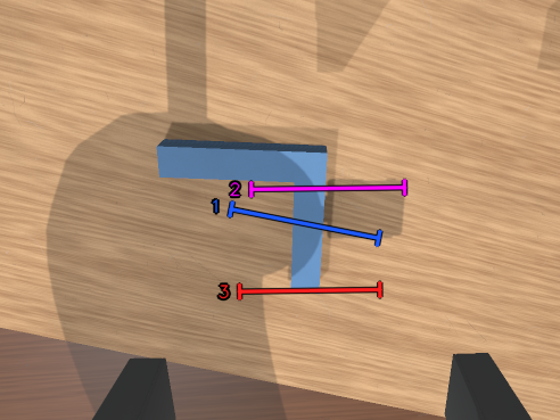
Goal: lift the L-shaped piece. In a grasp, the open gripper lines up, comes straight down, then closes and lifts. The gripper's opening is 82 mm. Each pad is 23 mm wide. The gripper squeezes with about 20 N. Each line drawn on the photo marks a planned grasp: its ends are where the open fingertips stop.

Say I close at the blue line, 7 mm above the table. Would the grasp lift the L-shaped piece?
Yes
